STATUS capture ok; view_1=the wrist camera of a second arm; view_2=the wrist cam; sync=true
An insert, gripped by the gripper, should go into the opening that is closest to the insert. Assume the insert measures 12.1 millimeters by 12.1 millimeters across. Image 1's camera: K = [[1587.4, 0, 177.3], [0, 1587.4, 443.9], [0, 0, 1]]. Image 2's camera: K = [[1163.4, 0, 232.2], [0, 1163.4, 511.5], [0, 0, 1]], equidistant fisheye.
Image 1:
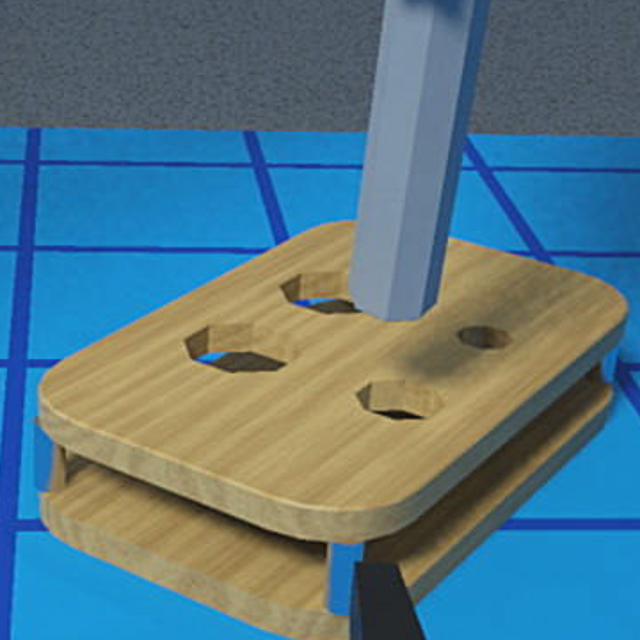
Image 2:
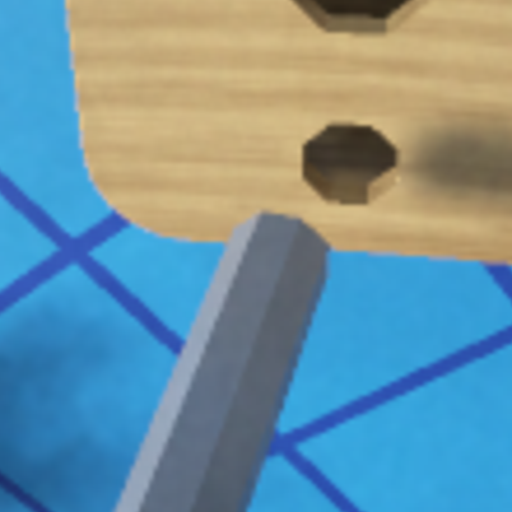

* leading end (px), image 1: [391, 299]
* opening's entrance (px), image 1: [400, 399]
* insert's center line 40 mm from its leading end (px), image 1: [430, 47]
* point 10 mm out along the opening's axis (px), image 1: [407, 341]
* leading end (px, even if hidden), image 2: [283, 246]
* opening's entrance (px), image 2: [349, 165]
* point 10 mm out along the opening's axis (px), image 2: [346, 205]
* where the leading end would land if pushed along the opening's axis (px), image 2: [296, 163]
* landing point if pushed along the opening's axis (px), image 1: [378, 417]

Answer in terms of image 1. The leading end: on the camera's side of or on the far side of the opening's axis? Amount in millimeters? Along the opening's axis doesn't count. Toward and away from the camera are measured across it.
camera's side, 6.7 mm

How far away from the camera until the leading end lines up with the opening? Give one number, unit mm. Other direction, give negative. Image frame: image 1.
6.7

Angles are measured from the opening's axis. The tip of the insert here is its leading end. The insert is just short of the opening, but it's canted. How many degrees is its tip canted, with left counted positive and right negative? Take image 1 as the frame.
+2°

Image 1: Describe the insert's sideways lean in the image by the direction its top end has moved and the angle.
Right, 2°

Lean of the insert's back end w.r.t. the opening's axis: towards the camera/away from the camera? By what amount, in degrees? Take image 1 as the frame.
towards, 12 degrees

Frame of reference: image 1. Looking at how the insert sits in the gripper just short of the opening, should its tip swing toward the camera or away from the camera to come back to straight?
Its tip should swing 12° toward the camera.

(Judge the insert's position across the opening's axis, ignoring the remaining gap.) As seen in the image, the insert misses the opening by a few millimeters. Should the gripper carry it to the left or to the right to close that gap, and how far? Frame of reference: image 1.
To the right, 3.0 mm

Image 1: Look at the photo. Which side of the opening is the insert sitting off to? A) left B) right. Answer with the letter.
A

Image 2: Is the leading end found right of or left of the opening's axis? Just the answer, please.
left
